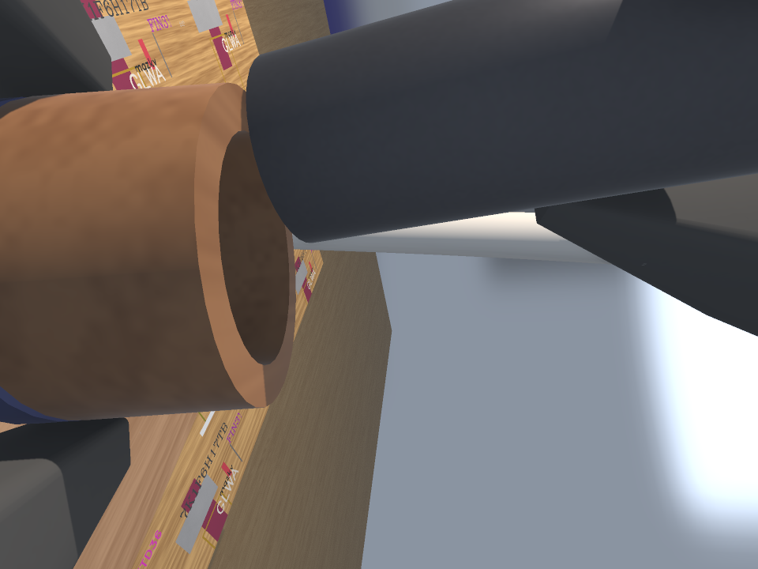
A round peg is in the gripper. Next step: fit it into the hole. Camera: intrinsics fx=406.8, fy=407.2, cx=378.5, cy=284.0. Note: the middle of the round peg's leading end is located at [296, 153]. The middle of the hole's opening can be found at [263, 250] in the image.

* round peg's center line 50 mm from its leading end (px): [743, 58]
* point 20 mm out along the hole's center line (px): [434, 238]
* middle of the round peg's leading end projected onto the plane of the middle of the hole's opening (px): [269, 155]
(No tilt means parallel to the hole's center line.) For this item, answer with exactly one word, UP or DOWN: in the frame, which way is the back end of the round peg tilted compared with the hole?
UP
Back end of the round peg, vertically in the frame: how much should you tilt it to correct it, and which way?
5.9°, down
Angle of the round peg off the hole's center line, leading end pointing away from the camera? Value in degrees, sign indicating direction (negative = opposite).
12.6
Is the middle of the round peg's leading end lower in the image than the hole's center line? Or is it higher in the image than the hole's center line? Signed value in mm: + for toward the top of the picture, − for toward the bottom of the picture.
11
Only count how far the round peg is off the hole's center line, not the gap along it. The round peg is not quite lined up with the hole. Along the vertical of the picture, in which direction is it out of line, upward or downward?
Upward
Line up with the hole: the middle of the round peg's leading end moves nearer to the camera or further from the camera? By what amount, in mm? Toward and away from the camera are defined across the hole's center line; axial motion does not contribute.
nearer, 9 mm
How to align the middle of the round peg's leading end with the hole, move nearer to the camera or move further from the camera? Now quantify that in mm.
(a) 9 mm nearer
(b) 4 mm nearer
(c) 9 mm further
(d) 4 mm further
a
